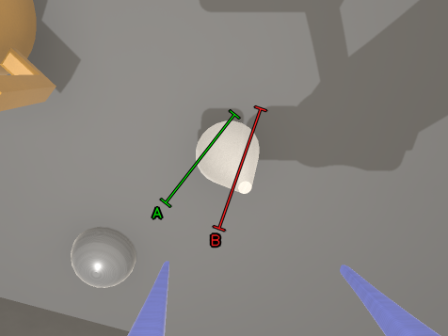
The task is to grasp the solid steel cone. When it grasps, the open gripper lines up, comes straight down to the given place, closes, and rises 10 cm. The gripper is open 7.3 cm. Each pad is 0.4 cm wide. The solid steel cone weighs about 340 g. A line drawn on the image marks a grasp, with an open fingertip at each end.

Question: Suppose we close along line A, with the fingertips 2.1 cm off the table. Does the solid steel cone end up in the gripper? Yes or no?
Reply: No
